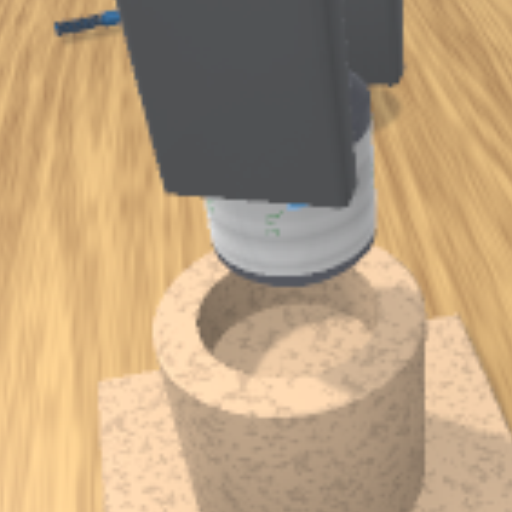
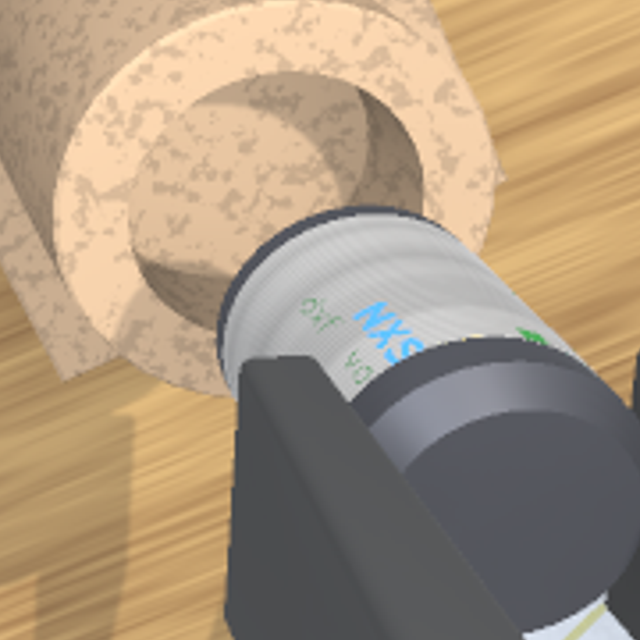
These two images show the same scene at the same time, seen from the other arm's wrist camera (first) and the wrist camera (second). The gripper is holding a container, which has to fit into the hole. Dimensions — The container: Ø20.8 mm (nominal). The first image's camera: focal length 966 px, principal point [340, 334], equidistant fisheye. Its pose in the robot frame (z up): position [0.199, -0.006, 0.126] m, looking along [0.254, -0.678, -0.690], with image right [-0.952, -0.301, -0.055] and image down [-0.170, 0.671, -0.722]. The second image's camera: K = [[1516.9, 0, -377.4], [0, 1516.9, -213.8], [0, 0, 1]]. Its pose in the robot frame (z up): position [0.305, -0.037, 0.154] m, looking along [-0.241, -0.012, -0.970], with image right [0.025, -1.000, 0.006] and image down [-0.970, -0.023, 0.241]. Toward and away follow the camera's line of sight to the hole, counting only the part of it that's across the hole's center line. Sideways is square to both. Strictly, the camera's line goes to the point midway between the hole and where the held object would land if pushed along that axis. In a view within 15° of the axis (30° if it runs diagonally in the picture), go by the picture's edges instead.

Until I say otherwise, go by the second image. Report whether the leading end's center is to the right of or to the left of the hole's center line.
left

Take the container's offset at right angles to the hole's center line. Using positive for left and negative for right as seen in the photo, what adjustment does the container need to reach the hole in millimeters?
-1.3 mm

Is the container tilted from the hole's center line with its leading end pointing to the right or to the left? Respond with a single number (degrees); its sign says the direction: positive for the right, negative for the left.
0

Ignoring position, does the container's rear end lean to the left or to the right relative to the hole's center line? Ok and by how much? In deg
0°

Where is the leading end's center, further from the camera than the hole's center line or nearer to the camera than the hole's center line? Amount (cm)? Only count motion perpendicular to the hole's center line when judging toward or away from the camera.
further, 0.17 cm
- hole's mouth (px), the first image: [287, 311]
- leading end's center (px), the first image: [295, 244]
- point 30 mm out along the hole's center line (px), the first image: [264, 123]
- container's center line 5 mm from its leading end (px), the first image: [292, 213]
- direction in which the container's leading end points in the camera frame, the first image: [0.05, 0.72, 0.69]
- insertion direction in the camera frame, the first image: [0.06, 0.72, 0.69]
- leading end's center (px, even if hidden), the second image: [339, 312]
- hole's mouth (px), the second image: [275, 208]
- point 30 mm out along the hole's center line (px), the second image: [468, 440]
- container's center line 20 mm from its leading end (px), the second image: [482, 489]
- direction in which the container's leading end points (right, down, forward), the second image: [-0.01, -0.24, 0.97]
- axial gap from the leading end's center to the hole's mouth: 1.20 cm
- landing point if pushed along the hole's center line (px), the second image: [274, 231]
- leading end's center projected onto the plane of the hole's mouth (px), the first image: [303, 313]
